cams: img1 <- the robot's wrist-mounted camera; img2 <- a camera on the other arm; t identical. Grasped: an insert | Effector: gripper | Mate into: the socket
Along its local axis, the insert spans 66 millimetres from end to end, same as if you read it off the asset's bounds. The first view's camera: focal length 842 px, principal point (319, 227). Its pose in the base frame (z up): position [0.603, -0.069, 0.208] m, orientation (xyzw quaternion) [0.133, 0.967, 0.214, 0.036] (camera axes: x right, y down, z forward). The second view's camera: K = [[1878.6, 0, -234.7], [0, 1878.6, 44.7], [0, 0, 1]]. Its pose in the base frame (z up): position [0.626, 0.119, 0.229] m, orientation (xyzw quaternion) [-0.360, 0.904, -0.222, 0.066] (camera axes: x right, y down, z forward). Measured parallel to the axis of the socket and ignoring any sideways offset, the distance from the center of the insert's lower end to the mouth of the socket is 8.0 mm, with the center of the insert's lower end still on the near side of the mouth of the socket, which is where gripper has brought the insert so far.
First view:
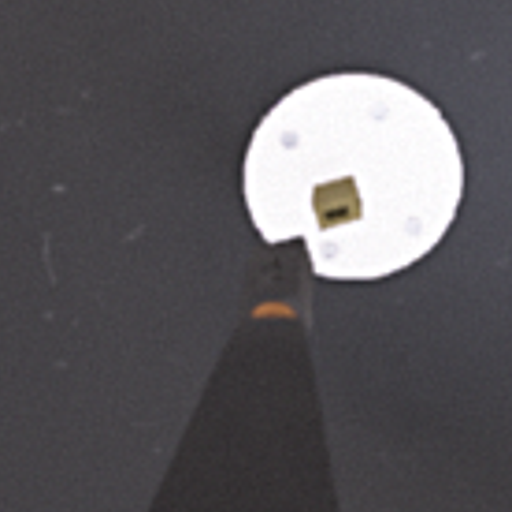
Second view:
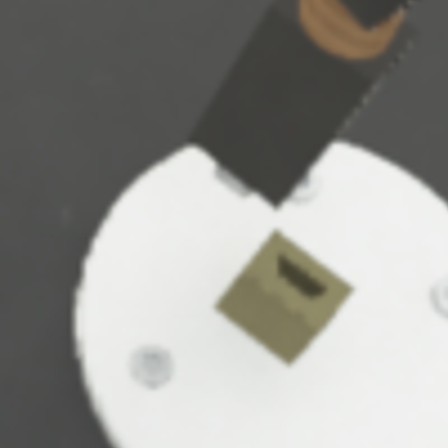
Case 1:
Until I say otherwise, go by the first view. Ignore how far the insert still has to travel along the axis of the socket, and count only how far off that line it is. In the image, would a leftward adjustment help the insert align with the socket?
No

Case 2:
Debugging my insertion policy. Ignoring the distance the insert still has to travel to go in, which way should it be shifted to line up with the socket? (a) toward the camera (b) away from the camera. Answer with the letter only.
a

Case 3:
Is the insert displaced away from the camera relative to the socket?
Yes
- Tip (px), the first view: (285, 240)
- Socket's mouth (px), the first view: (337, 213)
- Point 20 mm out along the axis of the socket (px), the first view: (338, 250)
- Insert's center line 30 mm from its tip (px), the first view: (277, 298)
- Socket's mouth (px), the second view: (299, 278)
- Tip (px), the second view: (231, 183)
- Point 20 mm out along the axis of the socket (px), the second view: (352, 217)
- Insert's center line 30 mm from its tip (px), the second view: (313, 64)
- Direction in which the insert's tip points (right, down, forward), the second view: [-0.07, 0.48, 0.88]
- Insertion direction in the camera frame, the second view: [-0.04, 0.45, 0.89]
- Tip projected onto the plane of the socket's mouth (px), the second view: (214, 208)
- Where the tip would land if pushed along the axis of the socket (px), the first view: (287, 225)

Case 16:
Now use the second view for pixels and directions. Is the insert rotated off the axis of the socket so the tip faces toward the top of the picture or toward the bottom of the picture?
Down

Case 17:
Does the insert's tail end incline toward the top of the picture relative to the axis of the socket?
Yes
